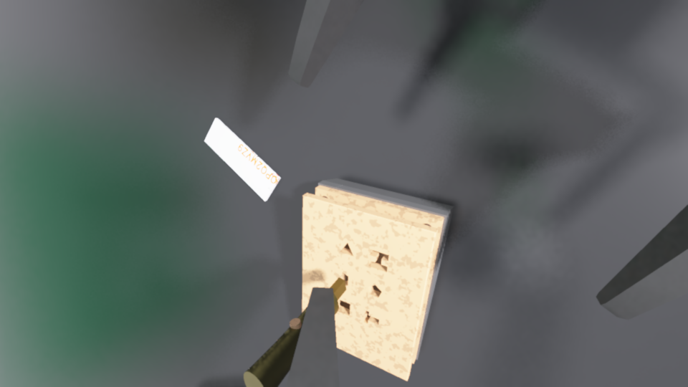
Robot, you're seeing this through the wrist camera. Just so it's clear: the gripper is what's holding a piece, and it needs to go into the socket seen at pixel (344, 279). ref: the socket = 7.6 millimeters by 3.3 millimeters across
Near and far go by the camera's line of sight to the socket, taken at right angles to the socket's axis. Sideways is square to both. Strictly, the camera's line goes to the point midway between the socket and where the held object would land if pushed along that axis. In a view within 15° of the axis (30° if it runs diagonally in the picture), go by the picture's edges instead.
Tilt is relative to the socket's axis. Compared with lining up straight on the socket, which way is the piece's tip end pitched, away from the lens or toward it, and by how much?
Toward the lens, 4°
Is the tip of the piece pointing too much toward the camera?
Yes
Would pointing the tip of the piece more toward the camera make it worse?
Yes
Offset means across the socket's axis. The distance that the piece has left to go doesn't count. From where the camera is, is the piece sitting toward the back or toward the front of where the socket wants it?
front
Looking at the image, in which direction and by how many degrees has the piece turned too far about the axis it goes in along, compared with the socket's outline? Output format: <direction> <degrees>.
counterclockwise 11
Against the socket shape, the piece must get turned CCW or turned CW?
CW
